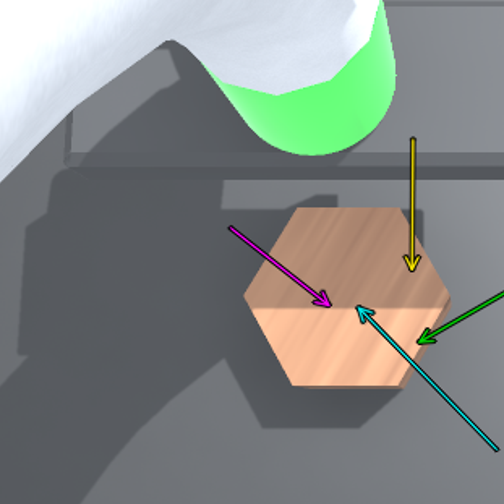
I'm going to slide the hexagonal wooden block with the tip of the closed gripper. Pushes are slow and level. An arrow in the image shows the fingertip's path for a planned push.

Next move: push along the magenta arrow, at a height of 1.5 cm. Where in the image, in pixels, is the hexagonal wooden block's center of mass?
(352, 301)

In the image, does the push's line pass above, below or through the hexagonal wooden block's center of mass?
Below it

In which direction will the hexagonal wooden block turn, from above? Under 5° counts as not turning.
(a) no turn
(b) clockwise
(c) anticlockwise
c
